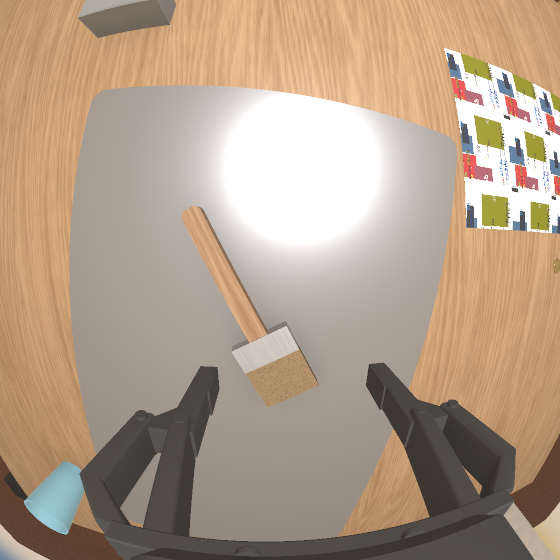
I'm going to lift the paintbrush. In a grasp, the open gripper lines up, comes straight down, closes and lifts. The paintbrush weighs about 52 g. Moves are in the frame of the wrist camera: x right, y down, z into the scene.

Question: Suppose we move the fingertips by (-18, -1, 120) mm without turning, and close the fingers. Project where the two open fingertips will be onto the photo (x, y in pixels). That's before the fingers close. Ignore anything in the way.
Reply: (226, 331) and (309, 331)

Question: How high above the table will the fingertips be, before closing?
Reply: 8 mm

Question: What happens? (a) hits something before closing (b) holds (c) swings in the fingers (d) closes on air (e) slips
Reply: b
